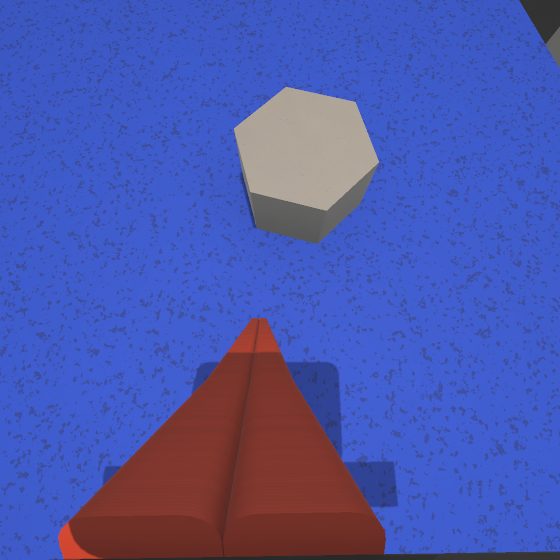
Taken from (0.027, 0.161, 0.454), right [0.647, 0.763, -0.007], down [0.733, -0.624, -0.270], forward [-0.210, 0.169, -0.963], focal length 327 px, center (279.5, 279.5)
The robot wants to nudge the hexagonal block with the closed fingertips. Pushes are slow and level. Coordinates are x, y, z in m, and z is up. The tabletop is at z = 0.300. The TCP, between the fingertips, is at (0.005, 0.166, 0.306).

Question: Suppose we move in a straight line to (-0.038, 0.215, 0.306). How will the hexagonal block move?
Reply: It slides, and turns clockwise by about 10° (seen from above).
